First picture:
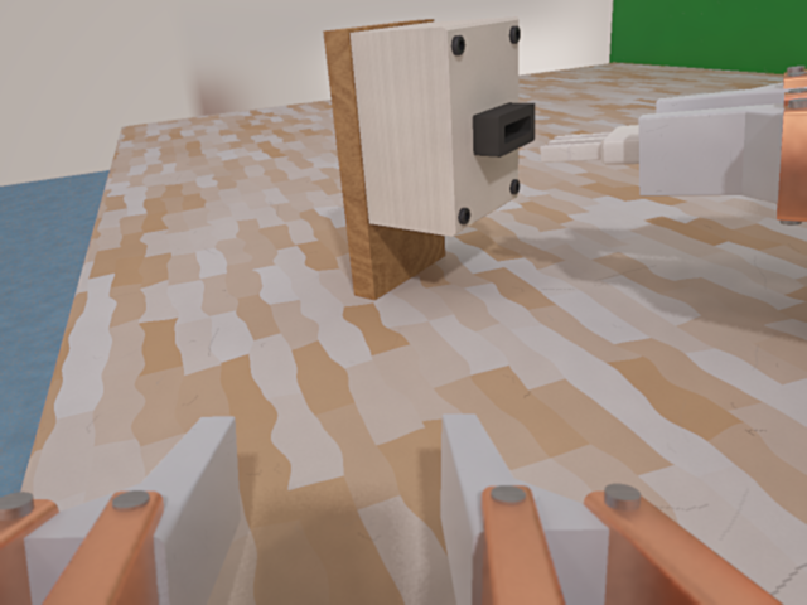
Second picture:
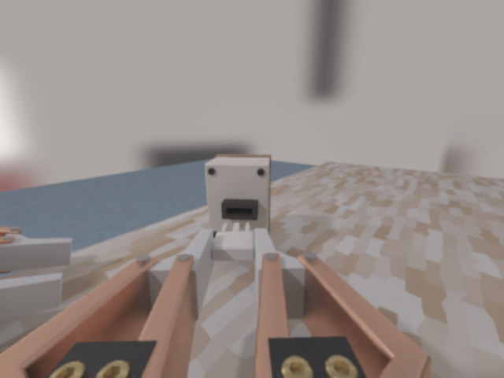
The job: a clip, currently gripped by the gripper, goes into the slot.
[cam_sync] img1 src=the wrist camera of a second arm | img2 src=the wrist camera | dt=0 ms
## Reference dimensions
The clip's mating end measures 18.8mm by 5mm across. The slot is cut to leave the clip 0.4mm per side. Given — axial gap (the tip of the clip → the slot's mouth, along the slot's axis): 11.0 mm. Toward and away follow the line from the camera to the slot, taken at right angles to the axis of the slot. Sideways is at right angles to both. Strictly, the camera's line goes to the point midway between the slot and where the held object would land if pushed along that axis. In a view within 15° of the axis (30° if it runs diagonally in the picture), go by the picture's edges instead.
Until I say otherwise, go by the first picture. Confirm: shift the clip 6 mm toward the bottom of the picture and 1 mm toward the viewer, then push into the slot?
No. That move goes the wrong way. Tilt the clip's rear end 7° toward the bottom of the picture and 6° toward the viewer, pivoting on its tip. Move the clip 6 mm toward the top of the picture and 1 mm toward the viewer. Then slide it straight in.
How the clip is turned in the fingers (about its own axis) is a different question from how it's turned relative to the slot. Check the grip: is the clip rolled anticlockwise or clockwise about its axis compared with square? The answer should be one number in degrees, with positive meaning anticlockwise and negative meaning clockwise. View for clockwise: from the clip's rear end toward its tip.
0
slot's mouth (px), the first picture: (517, 129)
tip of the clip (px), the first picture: (548, 149)
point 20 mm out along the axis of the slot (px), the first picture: (576, 131)
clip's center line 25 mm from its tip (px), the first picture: (629, 144)
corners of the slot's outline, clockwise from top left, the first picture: (504, 125), (530, 114), (530, 132), (504, 144)
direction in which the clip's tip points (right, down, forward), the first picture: [-0.86, -0.06, 0.51]
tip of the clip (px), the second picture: (236, 225)
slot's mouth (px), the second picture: (239, 211)
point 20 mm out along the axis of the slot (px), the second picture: (234, 223)
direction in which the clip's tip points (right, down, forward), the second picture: [-0.02, -0.18, 0.98]
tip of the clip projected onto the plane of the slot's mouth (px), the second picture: (239, 219)
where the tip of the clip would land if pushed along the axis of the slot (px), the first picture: (517, 147)
